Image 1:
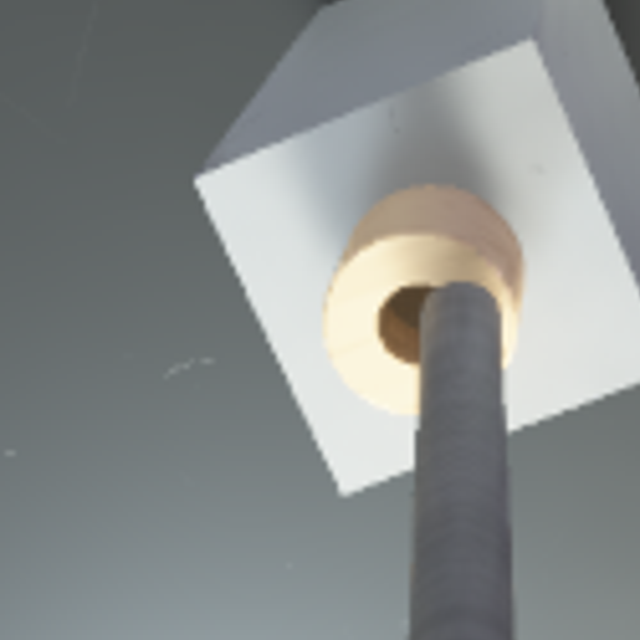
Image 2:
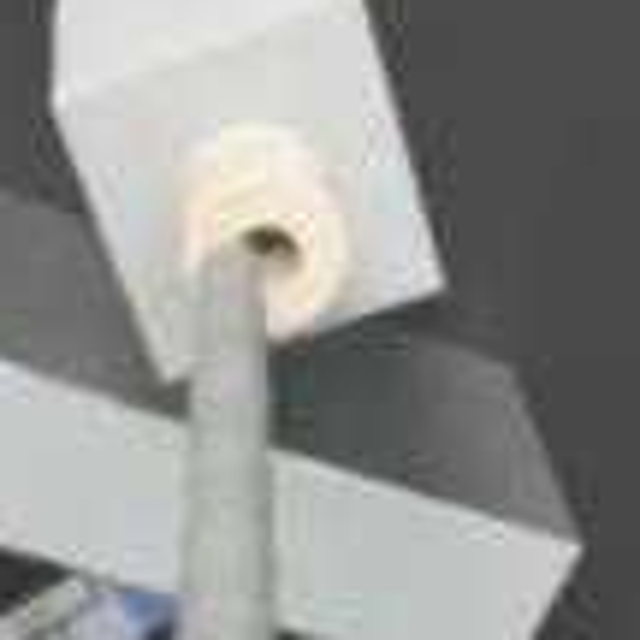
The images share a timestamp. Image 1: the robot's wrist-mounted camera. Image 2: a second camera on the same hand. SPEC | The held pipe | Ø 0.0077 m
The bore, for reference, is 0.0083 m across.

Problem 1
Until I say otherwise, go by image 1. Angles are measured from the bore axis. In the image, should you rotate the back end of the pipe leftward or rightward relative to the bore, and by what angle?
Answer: Leftward, 5°
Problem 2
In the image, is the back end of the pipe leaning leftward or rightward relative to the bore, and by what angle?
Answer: Rightward, 5°
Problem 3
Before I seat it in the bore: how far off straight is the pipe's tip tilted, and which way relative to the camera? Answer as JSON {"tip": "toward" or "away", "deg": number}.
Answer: {"tip": "toward", "deg": 3}
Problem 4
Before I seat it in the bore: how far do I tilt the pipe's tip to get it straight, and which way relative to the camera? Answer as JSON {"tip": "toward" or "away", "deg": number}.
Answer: {"tip": "away", "deg": 3}
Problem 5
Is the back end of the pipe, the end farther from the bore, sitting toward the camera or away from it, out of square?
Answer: Away from it
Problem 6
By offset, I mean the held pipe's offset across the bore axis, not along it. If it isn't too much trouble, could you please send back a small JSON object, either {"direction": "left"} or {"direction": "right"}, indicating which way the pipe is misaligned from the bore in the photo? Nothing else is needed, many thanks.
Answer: {"direction": "right"}
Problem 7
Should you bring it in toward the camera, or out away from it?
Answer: Out away from it
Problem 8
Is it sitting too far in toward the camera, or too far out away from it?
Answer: Too far in toward the camera
